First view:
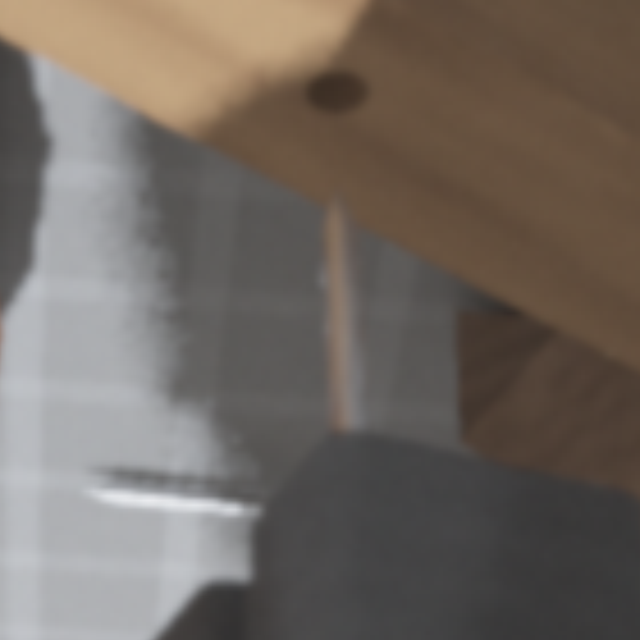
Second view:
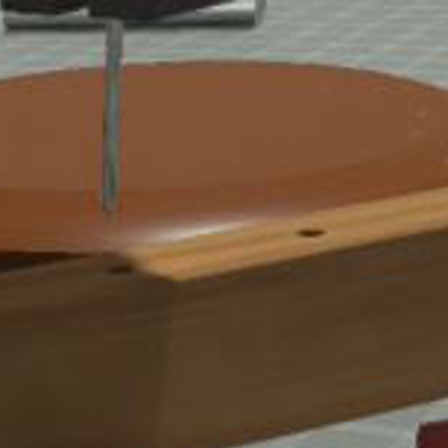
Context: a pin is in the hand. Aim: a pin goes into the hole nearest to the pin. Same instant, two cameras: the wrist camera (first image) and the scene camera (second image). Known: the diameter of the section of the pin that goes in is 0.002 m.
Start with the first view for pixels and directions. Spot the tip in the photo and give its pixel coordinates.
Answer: (337, 191)

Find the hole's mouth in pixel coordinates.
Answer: (337, 91)

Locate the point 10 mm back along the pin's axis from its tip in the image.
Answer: (345, 328)

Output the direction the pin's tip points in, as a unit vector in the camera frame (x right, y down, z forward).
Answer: [-0.05, -0.63, 0.78]

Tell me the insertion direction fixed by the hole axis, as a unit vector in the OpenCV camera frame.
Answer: [-0.01, -0.69, 0.72]

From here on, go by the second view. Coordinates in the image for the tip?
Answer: (107, 222)

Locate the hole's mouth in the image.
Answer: (119, 270)

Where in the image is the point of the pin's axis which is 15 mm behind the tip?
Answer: (111, 103)

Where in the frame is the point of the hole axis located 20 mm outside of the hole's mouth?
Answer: (115, 110)

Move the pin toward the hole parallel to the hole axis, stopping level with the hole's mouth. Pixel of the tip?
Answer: (108, 269)

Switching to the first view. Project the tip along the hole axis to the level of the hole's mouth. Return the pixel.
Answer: (337, 108)

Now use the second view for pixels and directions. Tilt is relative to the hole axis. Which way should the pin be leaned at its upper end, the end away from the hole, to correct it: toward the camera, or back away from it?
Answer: Back away from it

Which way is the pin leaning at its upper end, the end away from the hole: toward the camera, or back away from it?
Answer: Toward the camera

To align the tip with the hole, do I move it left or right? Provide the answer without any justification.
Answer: Right
